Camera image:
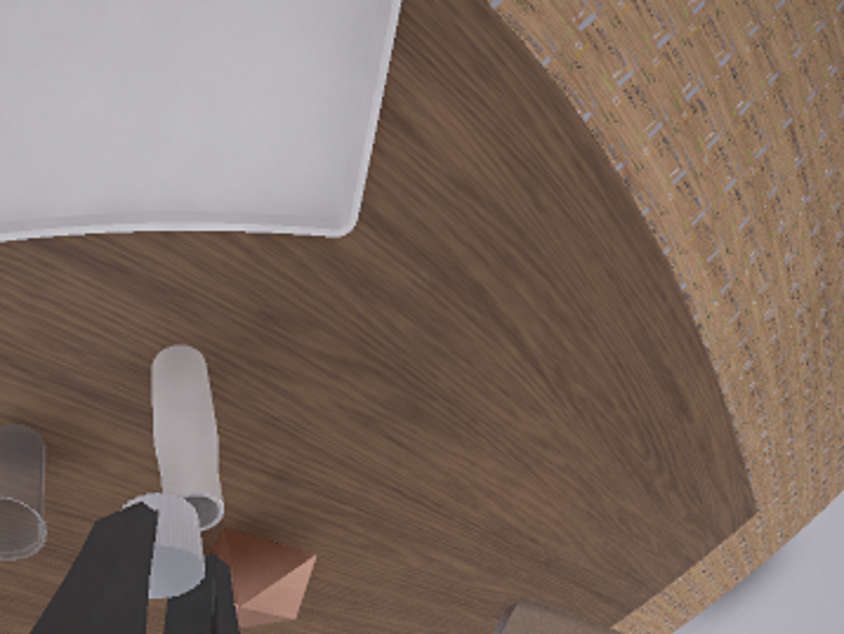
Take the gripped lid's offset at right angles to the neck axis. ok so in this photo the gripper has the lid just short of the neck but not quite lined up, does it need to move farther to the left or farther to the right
farther to the right
